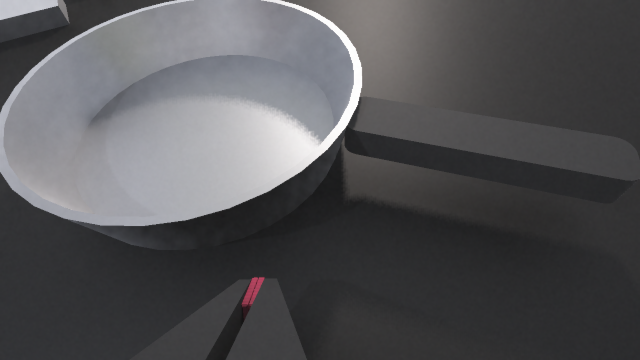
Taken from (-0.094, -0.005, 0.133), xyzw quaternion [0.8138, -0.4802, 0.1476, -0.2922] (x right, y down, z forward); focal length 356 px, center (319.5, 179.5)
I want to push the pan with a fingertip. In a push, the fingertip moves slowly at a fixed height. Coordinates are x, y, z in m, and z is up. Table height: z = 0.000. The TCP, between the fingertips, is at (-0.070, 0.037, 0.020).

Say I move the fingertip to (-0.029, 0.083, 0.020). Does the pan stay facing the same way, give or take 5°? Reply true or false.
true

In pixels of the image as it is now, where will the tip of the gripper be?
(229, 162)

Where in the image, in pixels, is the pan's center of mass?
(216, 118)

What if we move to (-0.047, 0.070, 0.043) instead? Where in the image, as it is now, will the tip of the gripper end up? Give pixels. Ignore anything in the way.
(210, 166)
